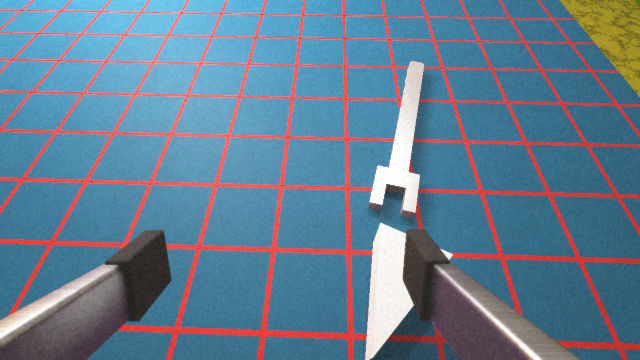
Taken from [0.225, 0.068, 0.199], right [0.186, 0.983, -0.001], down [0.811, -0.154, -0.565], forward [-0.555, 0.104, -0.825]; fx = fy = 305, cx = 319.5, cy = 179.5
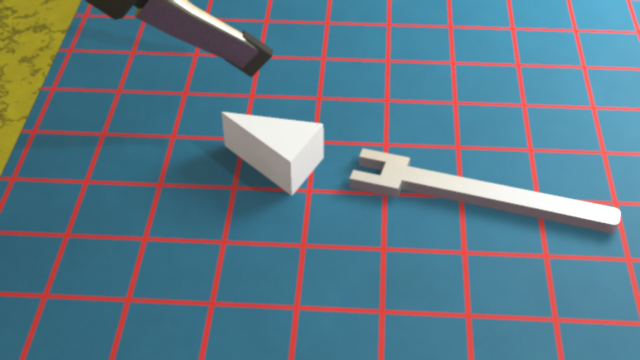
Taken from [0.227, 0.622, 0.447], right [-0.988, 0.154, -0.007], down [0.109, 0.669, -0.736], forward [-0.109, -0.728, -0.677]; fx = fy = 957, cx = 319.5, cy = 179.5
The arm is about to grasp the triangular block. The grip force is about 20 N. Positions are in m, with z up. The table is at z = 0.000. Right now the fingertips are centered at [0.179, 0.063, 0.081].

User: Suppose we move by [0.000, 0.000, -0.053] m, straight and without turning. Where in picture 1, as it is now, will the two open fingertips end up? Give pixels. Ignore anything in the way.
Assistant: [208, 291] and [381, 290]

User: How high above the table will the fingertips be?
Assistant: 0.028 m

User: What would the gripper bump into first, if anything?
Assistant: The triangular block
